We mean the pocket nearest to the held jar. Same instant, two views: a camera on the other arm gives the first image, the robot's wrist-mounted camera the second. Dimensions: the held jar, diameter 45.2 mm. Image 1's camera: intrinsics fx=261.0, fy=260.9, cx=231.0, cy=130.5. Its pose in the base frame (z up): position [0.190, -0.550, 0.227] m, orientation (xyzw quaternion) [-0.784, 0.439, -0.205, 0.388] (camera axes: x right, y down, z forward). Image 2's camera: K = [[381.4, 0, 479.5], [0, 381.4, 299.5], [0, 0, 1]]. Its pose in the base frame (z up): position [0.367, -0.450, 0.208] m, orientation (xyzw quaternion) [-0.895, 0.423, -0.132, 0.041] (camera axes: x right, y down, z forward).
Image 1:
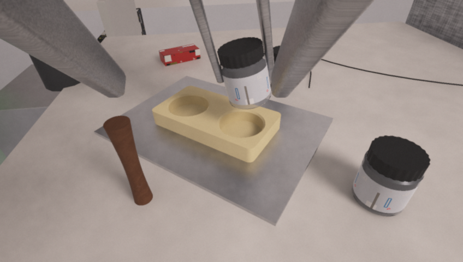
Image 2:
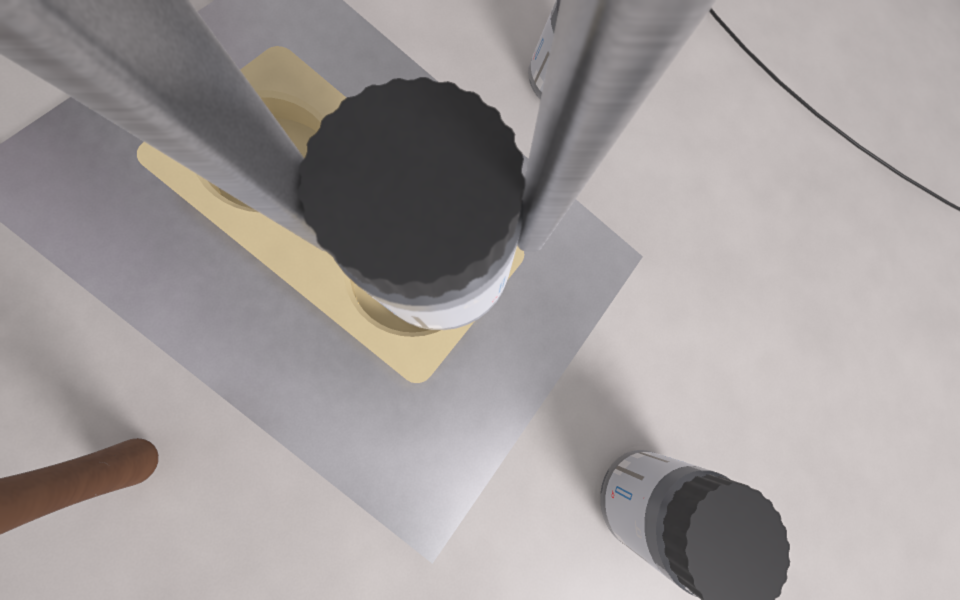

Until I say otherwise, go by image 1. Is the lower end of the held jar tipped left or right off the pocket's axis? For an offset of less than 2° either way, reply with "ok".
Right
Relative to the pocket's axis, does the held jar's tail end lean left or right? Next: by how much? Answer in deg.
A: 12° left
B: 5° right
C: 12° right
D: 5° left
A
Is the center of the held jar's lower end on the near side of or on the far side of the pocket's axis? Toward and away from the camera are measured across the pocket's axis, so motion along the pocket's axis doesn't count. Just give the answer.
Near side
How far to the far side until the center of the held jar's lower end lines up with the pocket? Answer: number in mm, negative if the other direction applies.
5.3
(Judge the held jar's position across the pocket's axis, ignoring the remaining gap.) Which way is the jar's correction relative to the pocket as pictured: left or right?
Left
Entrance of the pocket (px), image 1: (241, 122)
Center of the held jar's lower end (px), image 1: (250, 98)
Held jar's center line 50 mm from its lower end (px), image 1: (241, 53)
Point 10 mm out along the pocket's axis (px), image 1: (241, 115)
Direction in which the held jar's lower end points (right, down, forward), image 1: [0.22, 0.76, 0.61]
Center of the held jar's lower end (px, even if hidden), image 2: (441, 264)
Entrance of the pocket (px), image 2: (413, 270)
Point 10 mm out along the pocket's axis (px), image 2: (413, 264)
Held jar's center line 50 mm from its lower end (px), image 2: (418, 193)
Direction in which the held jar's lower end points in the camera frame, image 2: [0.00, 0.20, 0.98]
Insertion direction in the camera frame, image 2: [-0.20, 0.18, 0.96]
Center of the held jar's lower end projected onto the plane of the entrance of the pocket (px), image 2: (432, 287)
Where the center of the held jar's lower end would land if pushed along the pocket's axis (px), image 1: (249, 125)
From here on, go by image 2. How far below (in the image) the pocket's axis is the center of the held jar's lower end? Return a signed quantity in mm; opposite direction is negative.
6.8
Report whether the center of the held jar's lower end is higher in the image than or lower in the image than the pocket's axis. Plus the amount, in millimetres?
Lower, 6.8 mm
